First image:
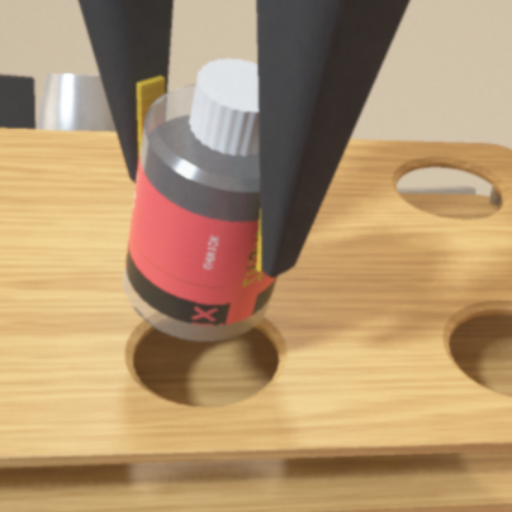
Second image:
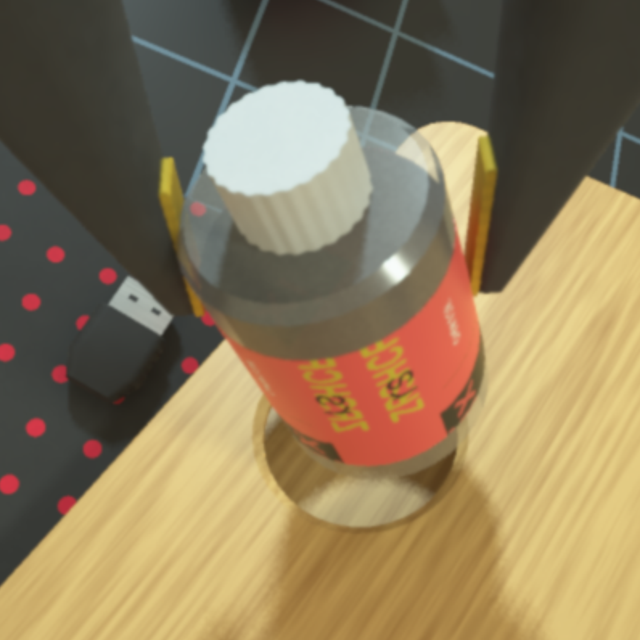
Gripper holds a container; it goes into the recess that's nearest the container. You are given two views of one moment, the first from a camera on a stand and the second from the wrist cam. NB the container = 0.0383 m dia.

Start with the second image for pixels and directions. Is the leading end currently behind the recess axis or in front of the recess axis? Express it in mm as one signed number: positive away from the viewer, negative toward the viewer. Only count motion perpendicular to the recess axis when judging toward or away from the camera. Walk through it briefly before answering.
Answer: The second image: leading end at (385, 385), recess at (360, 427)
The first image: leading end at (197, 289), recess at (207, 350)
Let g be the gap along the axis, d the offset away from the second image's camera, and s the offset to the right in the second image
s ≈ 5.0 mm
In the second image it looks 7.6 mm out along the axis: 0.45 g + 0.89 d - 0.03 s = 7.6
In the first image it looks 15.9 mm out along the axis: 0.75 g - 0.39 d + 0.53 s = 15.9
Solving: g = 17.6 mm, d = -0.2 mm
Final answer: -0.2
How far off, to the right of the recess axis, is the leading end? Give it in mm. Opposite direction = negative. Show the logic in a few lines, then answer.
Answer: Leading end at (385, 385), recess at (360, 427)
Gap along the axis ≈ 17.5 mm
Pushed straight in, it lands at (385, 428)
Its miss has a component of 25.1 px to the right
Scale that way ≈ 5.0 px/mm
Offset = 25.1 / 5.0 = 5.0 mm
Final answer: 5.0
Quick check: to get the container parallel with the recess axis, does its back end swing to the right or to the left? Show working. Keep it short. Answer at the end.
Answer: Leading end at (385, 385)
50 mm back along its center line: (311, 216)
If it were straight, that would be at (387, 205)
The difference has a component of 76.3 px to the left
At about 7.24 px/mm, that's 76.3 / 7.24 = 10.5 mm
Its back end leans asin(10.5 / 50) = 12° that way, so its leading end points to the right
Final answer: right
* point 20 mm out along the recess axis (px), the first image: (208, 292)
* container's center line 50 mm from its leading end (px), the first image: (229, 142)
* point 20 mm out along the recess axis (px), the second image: (357, 377)
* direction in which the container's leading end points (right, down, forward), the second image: [0.25, 0.56, 0.79]
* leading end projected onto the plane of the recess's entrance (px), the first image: (196, 340)
